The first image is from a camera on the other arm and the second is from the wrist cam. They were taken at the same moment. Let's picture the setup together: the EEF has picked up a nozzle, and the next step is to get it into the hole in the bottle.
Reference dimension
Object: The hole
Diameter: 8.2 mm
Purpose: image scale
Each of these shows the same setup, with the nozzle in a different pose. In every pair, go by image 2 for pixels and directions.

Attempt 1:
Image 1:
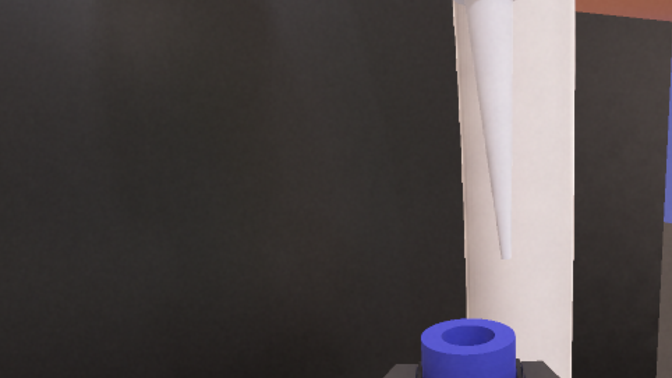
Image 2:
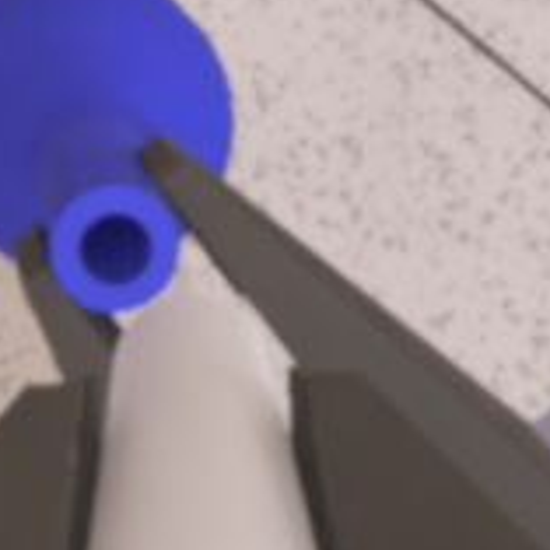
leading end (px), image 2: (185, 268)
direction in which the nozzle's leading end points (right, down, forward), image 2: [0.05, 0.00, 1.00]

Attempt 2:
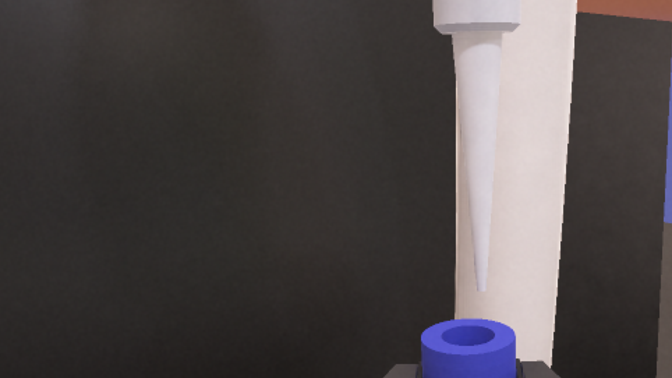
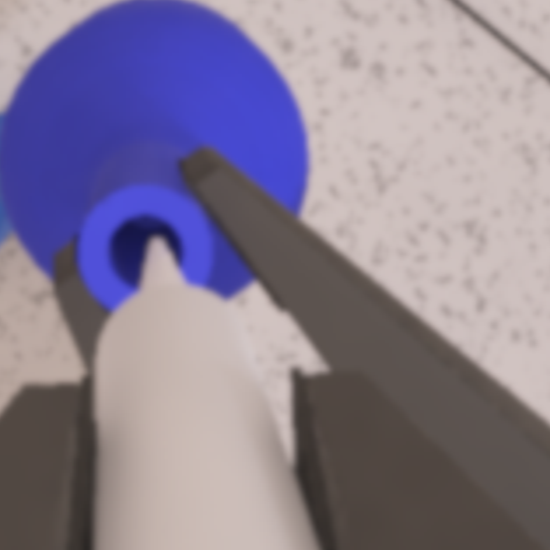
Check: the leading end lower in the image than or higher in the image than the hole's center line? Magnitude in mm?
2.1 mm higher
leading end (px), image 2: (156, 245)
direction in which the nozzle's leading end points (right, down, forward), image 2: [0.00, -0.04, 1.00]

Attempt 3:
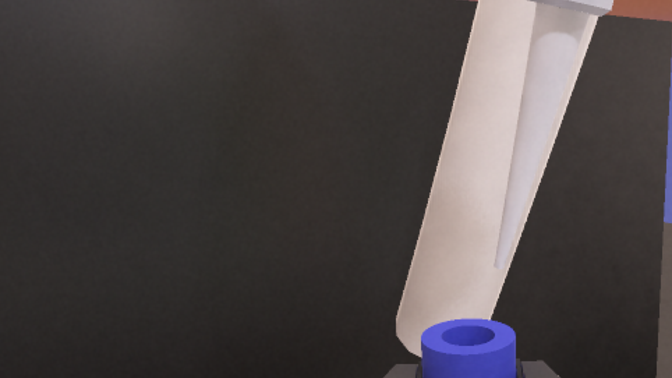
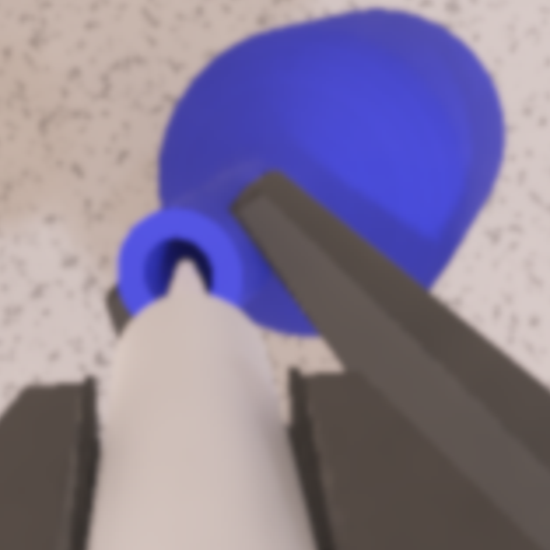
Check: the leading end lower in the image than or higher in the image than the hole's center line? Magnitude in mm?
3.0 mm higher
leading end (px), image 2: (185, 268)
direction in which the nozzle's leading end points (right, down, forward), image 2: [0.05, 0.00, 1.00]
